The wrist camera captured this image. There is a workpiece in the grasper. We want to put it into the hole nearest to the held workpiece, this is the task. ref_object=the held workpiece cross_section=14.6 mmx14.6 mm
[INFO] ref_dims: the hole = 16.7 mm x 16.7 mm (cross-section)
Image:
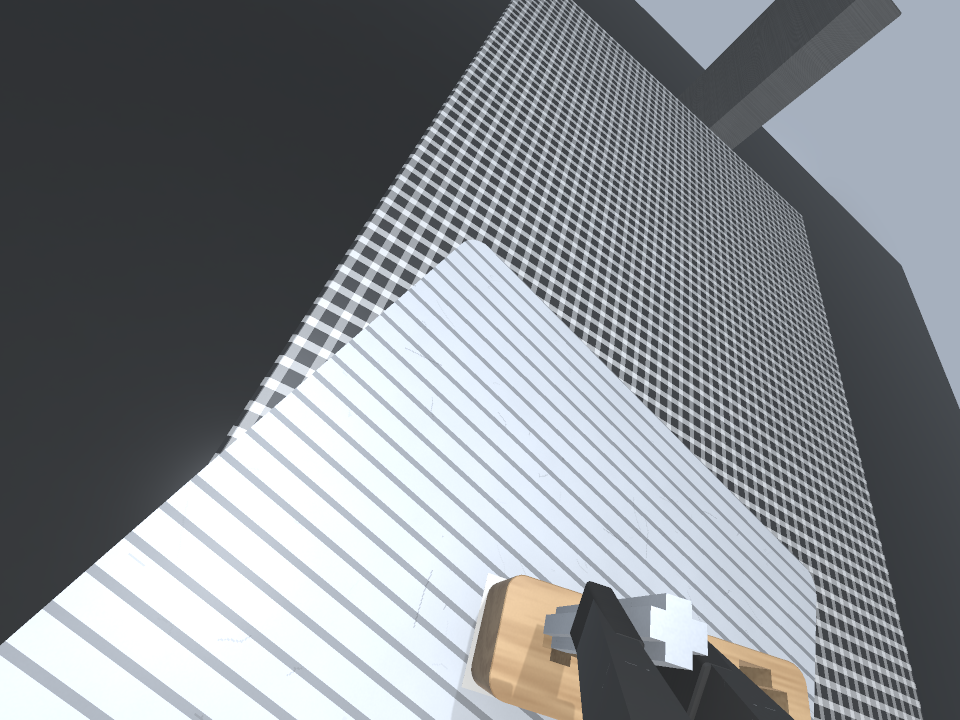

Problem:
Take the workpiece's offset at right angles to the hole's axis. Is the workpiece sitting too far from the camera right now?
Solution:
No
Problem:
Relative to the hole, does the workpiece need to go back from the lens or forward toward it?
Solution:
Back from the lens, 3.5 mm.
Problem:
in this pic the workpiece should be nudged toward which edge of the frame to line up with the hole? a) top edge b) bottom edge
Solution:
b
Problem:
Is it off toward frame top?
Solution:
Yes
